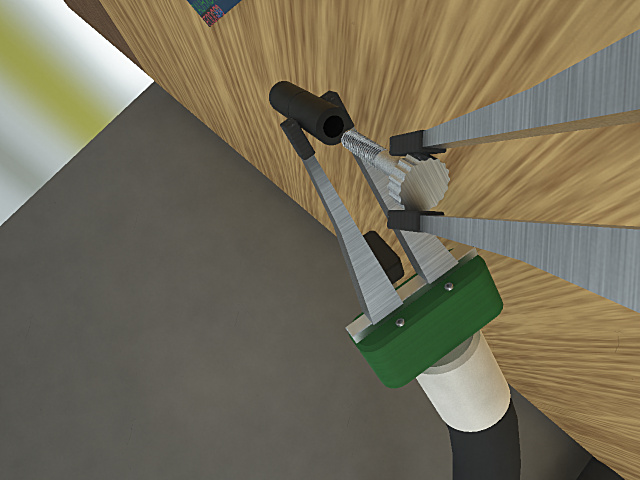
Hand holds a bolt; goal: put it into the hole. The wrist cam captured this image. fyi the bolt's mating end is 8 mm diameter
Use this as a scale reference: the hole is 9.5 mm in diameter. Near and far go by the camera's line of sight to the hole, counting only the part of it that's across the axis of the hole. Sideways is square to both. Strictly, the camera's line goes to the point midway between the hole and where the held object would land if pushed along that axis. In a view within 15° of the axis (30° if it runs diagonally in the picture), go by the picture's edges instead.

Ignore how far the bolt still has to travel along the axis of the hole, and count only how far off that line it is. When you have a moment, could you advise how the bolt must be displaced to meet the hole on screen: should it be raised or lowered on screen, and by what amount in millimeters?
Raised, 0.7 mm
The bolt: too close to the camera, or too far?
Too far
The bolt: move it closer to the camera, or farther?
Closer
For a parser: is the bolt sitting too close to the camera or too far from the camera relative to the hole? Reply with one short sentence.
It is too far from the camera.
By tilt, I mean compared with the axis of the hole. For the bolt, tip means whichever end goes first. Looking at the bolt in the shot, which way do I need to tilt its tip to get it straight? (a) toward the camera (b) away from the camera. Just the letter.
b
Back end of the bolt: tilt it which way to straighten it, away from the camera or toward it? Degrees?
Toward the camera, 2°
